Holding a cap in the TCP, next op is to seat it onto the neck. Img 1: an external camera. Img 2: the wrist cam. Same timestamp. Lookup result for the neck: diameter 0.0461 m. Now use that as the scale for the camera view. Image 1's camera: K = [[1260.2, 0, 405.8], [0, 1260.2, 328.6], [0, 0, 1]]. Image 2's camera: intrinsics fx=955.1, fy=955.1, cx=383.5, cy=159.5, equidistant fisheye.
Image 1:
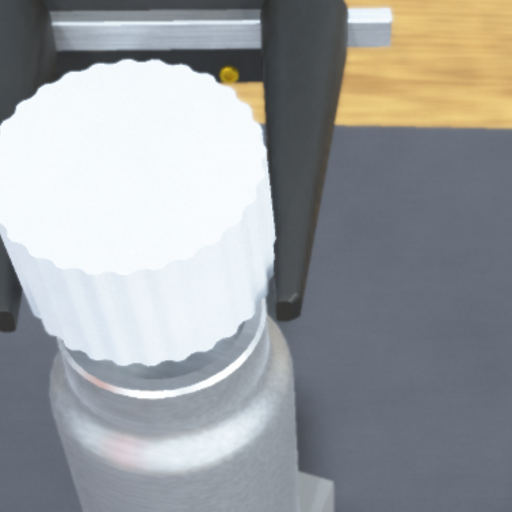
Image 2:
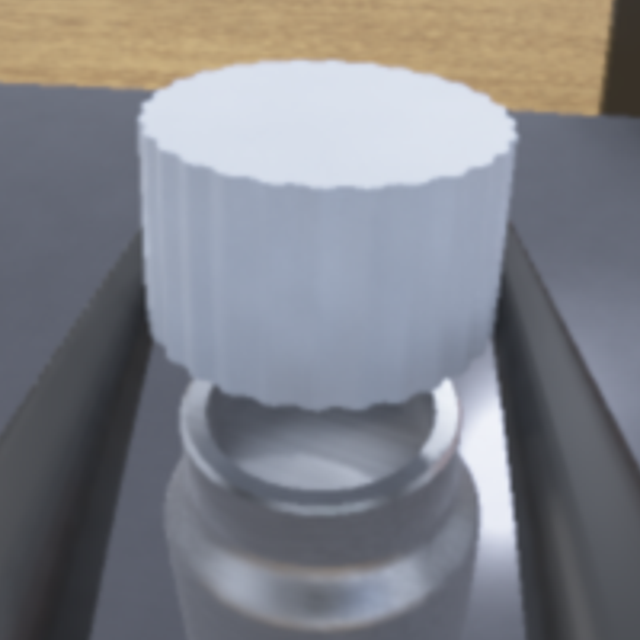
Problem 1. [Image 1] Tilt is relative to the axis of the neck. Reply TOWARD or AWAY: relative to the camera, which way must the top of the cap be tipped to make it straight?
AWAY
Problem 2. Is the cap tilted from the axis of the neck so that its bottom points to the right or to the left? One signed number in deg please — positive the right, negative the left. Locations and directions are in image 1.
+3
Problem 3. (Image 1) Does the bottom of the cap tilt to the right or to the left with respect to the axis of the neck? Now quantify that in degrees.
3° right
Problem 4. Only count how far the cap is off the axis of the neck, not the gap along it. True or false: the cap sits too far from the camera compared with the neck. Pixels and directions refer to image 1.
False
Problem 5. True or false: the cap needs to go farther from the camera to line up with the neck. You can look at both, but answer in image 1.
True
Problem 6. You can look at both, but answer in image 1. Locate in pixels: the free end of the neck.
(161, 310)
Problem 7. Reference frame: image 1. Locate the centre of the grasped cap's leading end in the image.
(150, 258)
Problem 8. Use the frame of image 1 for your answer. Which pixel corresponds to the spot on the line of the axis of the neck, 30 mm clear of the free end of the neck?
(145, 216)
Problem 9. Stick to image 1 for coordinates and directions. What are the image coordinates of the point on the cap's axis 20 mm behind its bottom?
(135, 198)
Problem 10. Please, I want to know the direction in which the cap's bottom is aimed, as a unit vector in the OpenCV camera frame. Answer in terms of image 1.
[-0.02, 0.54, 0.84]
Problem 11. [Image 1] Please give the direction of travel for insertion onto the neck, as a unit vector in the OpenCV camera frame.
[-0.04, 0.62, 0.78]
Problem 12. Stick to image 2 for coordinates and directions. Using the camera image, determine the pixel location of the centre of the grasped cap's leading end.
(321, 307)
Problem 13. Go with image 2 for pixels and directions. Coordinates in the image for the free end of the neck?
(321, 405)
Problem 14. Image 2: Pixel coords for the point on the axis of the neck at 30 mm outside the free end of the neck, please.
(319, 251)
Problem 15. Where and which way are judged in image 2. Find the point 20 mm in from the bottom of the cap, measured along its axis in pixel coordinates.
(325, 187)
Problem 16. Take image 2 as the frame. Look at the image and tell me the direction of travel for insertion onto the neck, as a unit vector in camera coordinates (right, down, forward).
[-0.03, 0.89, 0.46]
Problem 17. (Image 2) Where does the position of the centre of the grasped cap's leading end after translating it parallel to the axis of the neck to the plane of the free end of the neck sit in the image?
(322, 399)
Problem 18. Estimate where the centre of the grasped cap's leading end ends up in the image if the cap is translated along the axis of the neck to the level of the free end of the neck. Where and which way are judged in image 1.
(160, 315)
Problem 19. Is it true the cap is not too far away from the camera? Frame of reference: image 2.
No
